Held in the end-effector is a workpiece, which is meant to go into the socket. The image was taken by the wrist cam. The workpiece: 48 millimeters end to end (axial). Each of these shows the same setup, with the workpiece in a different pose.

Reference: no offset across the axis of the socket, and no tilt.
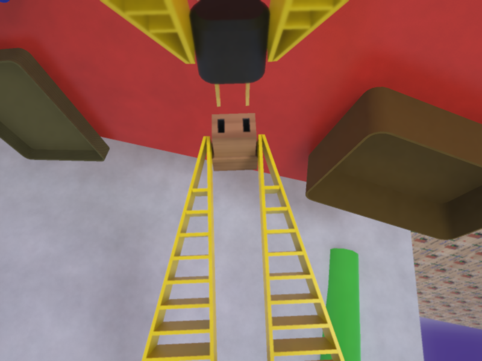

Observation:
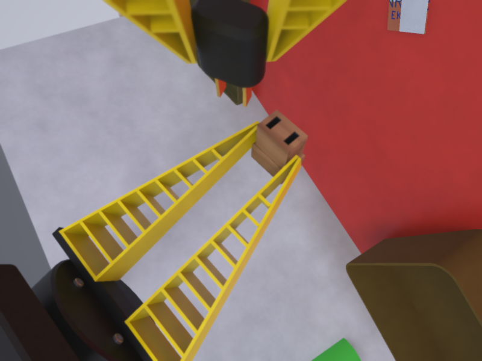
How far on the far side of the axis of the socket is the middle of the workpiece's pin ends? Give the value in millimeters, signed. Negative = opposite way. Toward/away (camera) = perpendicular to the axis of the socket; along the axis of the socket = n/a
1.8
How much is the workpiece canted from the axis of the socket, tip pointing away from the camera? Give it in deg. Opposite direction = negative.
4
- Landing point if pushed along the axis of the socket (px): x=235, y=123

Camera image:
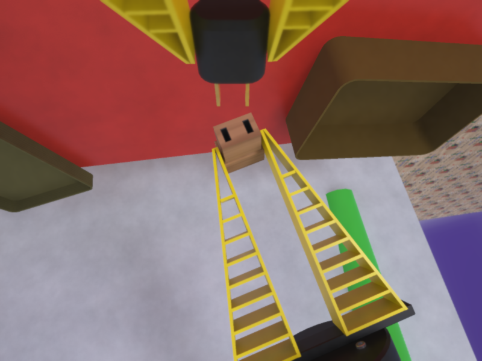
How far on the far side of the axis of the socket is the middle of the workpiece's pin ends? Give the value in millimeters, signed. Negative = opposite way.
-0.3
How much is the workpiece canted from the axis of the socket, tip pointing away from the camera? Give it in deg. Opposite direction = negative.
-5
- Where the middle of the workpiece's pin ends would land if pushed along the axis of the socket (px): x=237, y=131

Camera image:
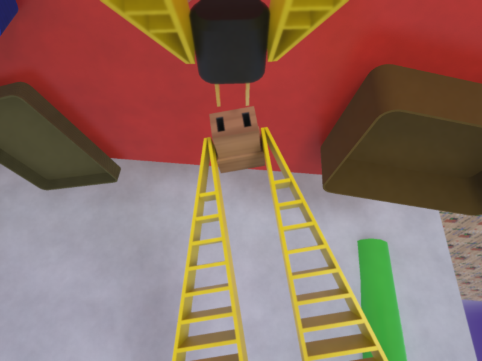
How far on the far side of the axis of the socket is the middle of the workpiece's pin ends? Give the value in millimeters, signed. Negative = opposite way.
2.9
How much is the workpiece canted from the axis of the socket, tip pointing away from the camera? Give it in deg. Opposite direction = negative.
2
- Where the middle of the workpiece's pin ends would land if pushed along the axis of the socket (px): x=235, y=116

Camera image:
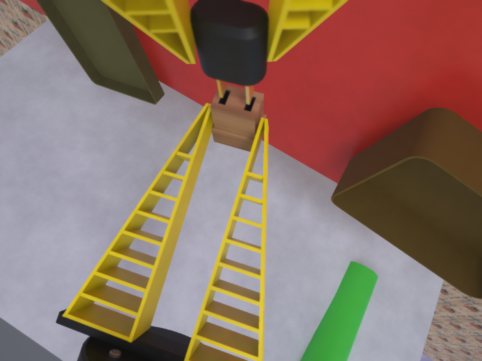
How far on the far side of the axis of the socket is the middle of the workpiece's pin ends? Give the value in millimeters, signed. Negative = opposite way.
-1.9
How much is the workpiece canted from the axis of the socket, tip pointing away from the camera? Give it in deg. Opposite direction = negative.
1
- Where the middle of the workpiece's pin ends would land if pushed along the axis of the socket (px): x=237, y=103

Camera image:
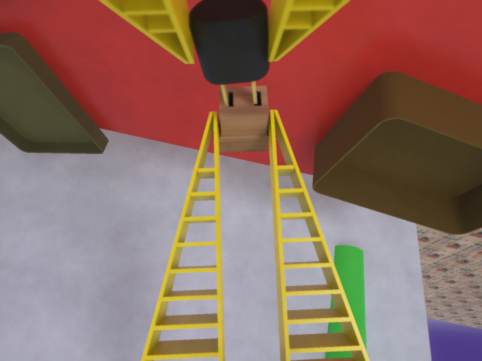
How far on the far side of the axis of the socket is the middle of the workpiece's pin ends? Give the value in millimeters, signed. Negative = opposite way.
-1.6
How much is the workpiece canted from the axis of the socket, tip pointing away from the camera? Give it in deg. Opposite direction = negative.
1
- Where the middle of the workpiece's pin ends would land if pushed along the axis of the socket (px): x=241, y=101
